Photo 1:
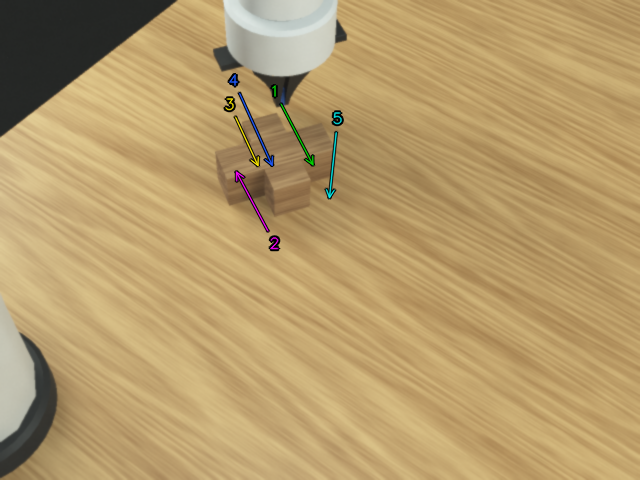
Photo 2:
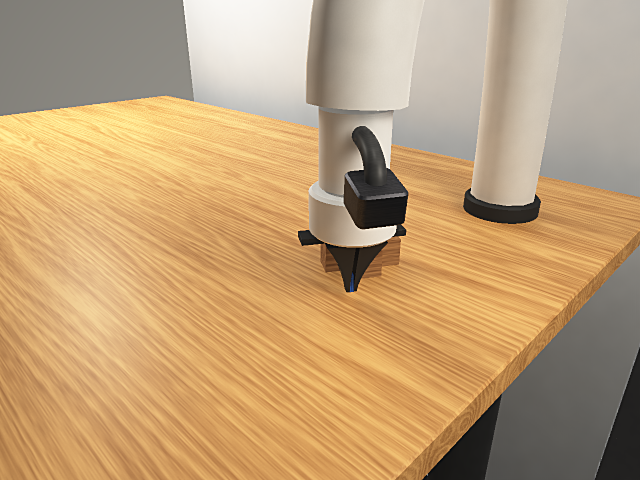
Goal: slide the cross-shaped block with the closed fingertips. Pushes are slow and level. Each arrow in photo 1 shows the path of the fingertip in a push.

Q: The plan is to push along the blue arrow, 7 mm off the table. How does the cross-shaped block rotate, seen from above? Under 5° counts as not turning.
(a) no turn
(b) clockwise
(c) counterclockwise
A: a
